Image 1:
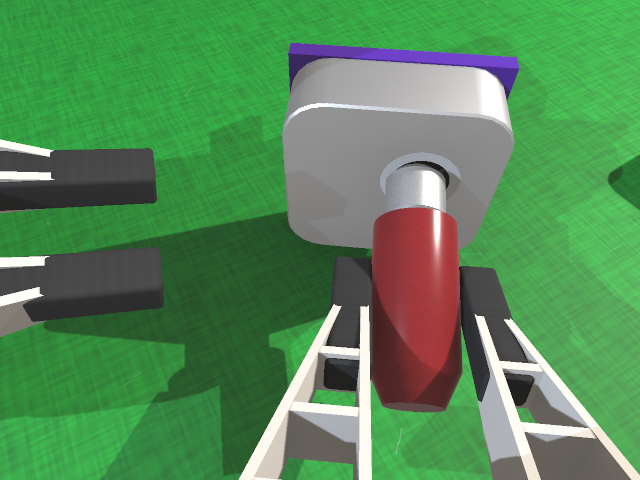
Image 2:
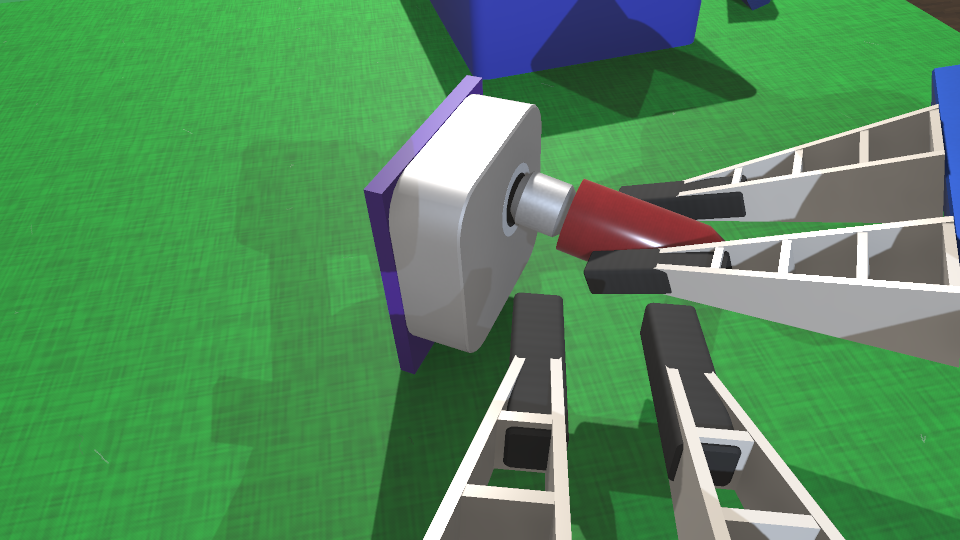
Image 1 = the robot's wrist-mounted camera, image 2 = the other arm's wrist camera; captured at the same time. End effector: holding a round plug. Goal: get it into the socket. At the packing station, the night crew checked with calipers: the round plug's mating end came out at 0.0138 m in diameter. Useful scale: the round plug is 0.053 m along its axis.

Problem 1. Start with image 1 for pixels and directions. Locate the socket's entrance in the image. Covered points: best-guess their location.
[419, 181]

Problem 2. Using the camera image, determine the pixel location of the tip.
[415, 175]

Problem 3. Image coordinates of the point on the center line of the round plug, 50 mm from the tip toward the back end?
[413, 392]

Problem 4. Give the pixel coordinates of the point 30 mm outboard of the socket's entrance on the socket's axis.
[422, 287]

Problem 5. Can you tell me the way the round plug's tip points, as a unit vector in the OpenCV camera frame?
[0.09, -0.90, 0.43]

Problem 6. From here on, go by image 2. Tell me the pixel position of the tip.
[518, 194]

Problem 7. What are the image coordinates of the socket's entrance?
[516, 199]

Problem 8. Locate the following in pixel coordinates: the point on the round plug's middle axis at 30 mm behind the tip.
[631, 238]

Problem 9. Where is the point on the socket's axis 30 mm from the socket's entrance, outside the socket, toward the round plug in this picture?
[632, 226]

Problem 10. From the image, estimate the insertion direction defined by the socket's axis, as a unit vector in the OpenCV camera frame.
[-0.92, -0.25, 0.31]

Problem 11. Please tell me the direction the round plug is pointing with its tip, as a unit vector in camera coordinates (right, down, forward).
[-0.91, -0.37, 0.17]

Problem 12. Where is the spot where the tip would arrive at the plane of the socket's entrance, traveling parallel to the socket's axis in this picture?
[514, 193]

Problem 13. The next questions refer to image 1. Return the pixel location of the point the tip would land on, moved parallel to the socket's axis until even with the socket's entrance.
[415, 171]

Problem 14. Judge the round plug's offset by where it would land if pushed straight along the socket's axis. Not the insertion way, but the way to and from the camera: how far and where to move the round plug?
3 mm farther from the camera

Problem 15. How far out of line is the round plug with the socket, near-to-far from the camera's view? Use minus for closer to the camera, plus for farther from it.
-3 mm

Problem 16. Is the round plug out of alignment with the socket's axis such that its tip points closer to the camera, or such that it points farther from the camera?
Closer

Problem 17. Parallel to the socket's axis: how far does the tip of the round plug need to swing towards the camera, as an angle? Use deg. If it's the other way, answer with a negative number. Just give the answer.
-11

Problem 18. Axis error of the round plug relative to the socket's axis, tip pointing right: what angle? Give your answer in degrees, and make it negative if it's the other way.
+1

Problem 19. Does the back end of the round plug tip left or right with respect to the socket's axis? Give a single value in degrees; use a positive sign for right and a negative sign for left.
-1
